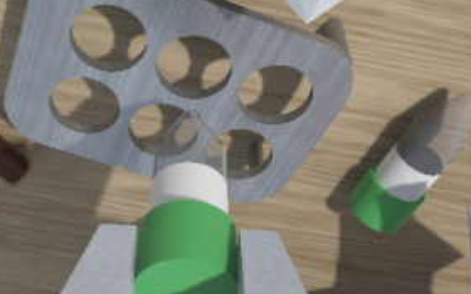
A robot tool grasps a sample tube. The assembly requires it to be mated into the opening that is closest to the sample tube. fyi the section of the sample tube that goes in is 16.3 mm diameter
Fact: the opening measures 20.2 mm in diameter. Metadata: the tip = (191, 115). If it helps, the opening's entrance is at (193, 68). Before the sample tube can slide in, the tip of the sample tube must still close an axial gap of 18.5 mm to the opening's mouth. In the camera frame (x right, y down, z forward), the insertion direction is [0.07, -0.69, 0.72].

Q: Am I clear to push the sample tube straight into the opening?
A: Yes. It's lined up and straight, so guide it straight in.
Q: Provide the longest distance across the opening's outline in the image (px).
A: 77 px
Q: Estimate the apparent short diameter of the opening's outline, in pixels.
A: 63 px
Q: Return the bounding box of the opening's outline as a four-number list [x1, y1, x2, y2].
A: [155, 35, 232, 99]
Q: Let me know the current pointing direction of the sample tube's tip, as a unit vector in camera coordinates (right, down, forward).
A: [0.06, -0.69, 0.72]
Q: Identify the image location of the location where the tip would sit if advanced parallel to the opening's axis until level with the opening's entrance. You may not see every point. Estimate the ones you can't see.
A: (193, 71)
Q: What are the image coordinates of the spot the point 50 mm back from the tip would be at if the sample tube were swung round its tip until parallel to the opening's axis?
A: (183, 282)
